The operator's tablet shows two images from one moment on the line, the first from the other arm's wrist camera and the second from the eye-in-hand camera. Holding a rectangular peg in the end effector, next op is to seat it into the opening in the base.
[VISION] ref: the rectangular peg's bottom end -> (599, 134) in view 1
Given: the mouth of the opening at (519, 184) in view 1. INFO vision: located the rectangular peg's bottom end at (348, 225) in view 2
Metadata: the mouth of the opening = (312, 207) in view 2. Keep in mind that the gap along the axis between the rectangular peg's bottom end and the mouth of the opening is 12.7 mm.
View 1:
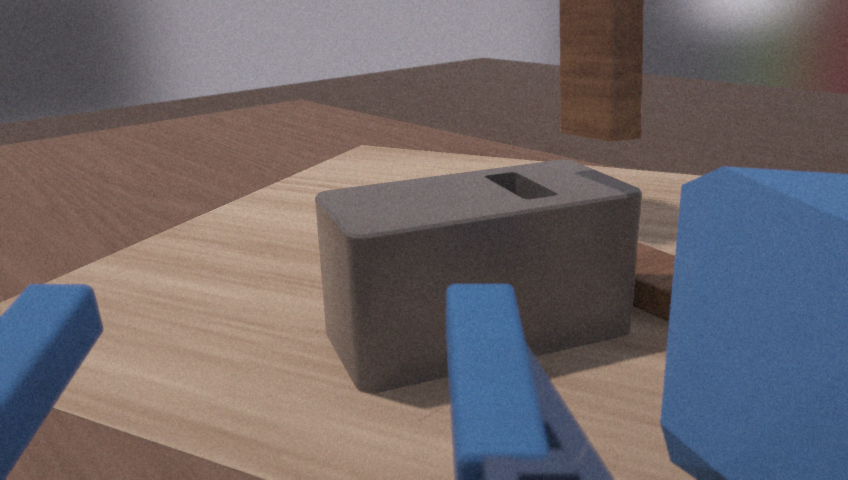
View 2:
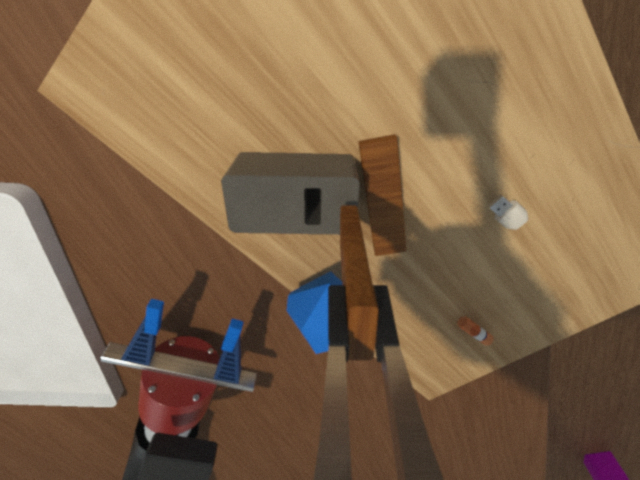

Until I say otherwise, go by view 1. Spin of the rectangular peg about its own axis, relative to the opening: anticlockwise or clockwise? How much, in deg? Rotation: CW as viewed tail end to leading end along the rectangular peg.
1° anticlockwise
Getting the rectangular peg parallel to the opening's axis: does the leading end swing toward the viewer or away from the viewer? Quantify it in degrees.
4° away
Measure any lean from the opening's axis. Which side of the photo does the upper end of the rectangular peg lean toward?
The left.
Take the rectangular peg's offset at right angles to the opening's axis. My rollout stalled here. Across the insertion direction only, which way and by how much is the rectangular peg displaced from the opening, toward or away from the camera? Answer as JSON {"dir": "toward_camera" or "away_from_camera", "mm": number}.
{"dir": "away_from_camera", "mm": 7}
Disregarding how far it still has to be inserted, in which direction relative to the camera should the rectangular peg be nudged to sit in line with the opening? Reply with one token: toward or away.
toward
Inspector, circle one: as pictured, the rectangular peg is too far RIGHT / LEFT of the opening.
Right
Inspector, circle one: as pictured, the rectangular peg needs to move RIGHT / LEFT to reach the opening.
Left
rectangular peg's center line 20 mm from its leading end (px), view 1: (599, 59)
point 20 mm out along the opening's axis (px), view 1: (521, 112)
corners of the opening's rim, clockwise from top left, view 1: (482, 175), (514, 171), (560, 194), (525, 200)
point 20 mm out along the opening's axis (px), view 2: (311, 223)
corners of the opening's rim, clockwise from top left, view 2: (304, 187), (321, 188), (321, 225), (304, 224)
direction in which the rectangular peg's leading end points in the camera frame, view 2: [0.00, -0.46, 0.89]
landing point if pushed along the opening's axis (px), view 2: (347, 214)
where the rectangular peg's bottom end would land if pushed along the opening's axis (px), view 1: (596, 179)
